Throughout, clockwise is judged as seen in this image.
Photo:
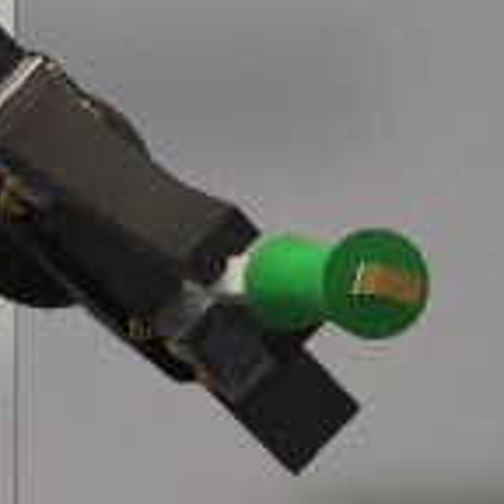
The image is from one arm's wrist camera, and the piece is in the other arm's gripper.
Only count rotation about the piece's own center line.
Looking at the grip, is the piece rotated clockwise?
no
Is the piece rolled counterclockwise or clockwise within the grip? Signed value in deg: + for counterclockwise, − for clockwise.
31
